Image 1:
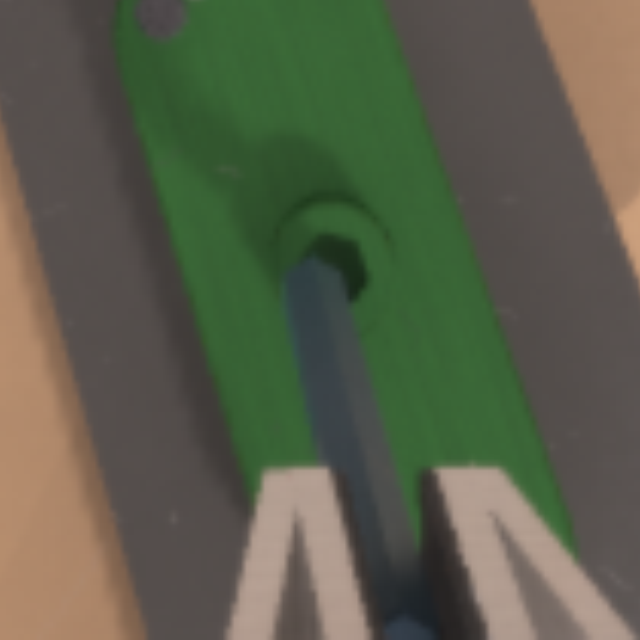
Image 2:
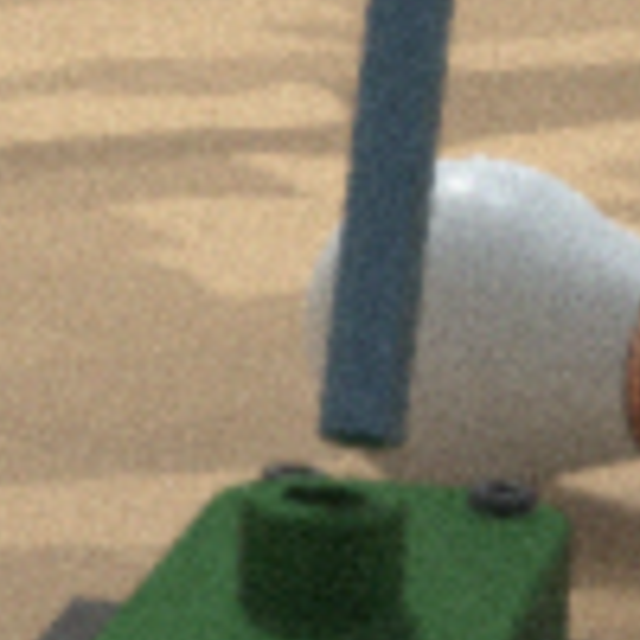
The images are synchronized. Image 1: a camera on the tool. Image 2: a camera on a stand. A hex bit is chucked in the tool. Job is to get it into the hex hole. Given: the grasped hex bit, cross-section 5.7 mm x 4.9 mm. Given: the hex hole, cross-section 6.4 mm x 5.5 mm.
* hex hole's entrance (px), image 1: (333, 270)
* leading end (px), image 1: (311, 287)
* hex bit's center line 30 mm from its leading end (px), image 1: (372, 529)
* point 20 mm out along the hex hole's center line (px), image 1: (335, 302)
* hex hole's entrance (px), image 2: (324, 496)
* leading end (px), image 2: (360, 443)
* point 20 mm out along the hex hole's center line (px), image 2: (338, 191)
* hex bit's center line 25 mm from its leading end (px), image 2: (403, 65)
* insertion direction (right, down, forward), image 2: [-0.04, 0.97, 0.23]
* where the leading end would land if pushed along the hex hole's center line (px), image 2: (357, 498)
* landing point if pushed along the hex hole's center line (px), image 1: (311, 282)
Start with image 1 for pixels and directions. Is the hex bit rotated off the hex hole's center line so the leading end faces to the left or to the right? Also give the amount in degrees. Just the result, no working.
left, 7°
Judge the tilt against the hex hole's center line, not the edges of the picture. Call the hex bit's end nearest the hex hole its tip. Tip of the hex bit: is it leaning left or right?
Left.
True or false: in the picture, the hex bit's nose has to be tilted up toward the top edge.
False
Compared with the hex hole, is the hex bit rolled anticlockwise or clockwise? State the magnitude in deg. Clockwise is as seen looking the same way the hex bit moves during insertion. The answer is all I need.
clockwise, 19°
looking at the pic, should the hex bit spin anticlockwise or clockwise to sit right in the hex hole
anticlockwise
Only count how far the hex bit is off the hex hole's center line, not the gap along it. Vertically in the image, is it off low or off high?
Low
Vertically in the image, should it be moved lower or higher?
Higher
